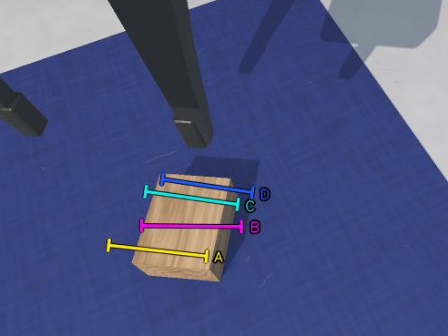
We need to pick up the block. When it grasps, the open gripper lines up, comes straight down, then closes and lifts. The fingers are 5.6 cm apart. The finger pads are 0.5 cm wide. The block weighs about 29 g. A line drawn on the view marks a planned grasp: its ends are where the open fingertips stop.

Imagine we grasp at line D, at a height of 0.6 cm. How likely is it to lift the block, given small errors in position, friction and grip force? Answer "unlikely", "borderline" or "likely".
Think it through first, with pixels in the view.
Open fingertips: (162, 179) and (252, 192)
Way in: clear.
The fingers overlap it by 1.8 cm from their tips.
They meet a corner or a slope.
That's too steep for friction to hold.
Answer: unlikely
